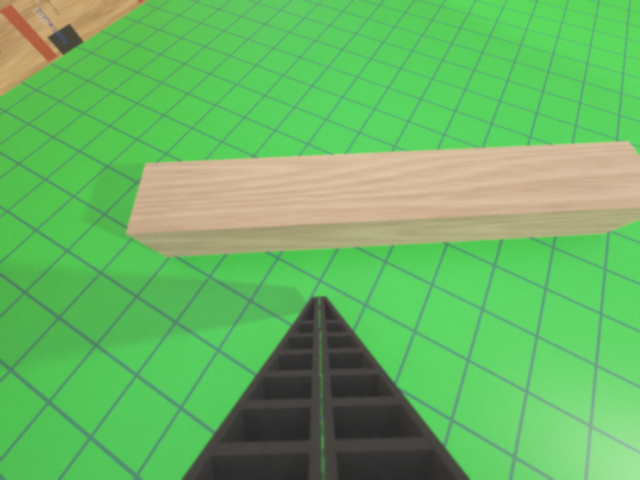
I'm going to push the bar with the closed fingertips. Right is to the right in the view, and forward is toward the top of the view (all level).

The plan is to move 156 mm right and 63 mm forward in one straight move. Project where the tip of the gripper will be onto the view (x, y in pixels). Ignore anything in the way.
(587, 195)

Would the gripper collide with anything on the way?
Yes

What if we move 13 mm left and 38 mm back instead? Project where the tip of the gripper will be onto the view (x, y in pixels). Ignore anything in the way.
(289, 398)
